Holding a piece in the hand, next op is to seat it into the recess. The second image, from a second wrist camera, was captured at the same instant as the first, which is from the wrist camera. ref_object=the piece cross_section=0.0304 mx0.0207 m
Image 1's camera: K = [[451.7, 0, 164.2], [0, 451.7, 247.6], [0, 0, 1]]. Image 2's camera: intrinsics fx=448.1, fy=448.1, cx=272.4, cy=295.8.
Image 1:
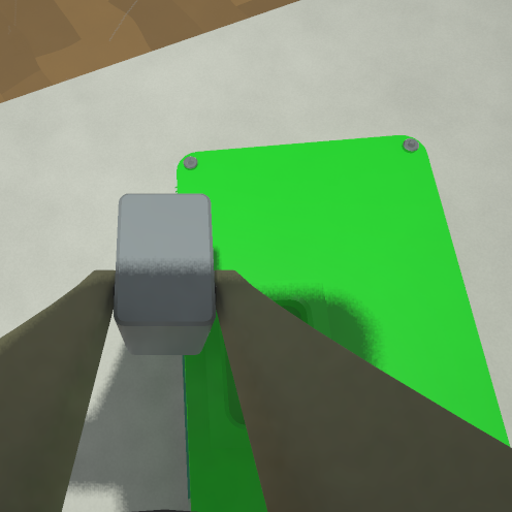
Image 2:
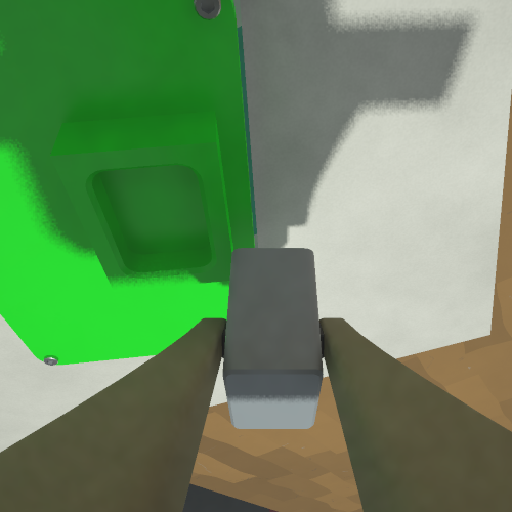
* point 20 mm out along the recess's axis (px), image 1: [278, 347]
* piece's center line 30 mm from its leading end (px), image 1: [164, 263]
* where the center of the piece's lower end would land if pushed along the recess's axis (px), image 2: [269, 260]
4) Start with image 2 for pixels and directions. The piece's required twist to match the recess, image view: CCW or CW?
CCW
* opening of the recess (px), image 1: [269, 358]
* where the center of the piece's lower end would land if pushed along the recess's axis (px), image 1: [167, 308]
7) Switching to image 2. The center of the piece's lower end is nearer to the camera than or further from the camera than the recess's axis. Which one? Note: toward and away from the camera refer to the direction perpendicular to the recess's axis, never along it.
further
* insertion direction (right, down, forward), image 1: [0.10, 0.36, 0.93]
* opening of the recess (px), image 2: [157, 227]
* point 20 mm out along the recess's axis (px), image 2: [152, 286]
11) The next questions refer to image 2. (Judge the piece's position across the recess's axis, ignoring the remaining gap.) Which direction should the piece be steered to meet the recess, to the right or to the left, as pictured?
It should be steered to the left.
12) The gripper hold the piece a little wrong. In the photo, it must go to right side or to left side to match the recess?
Left side
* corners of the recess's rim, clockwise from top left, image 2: [85, 175], [194, 166], [214, 268], [127, 277]
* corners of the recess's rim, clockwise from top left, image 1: [221, 302], [305, 297], [323, 422], [230, 425]
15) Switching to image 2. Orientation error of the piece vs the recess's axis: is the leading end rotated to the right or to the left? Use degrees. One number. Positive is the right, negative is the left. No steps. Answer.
6
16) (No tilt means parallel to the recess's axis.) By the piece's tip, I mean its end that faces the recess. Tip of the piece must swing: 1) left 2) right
1
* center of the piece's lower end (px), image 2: [272, 284]
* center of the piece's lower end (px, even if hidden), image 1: [164, 301]
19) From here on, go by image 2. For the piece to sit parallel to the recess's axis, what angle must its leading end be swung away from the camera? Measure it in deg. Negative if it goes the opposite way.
2
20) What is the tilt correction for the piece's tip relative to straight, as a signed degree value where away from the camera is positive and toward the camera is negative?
+2°
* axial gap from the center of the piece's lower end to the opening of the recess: 9 mm
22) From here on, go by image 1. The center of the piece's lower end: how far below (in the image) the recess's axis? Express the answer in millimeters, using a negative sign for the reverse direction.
-15
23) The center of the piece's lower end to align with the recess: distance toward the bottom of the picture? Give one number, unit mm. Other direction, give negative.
15
